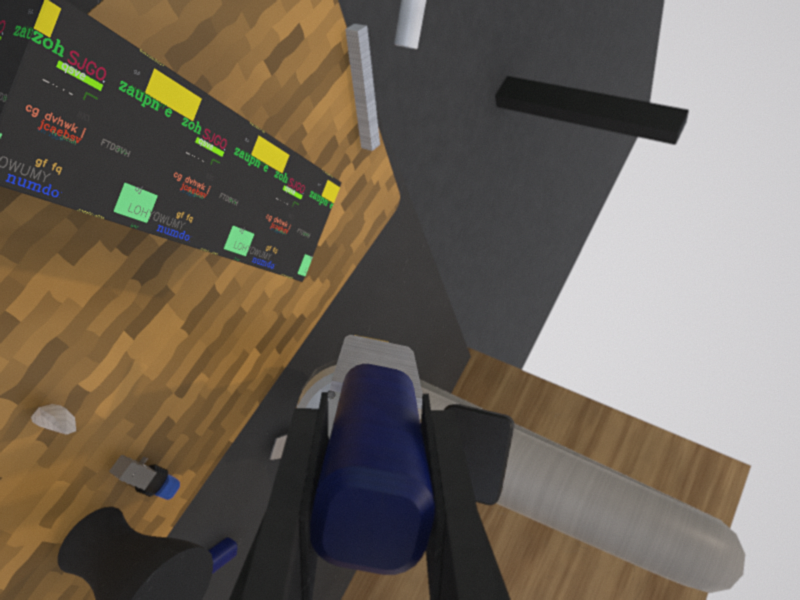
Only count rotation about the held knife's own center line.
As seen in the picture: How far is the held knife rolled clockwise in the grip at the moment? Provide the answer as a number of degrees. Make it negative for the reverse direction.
10.9
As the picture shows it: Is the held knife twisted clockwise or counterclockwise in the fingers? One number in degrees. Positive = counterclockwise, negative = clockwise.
-10.9
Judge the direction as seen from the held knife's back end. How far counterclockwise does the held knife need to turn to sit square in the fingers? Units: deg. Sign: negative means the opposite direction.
10.9
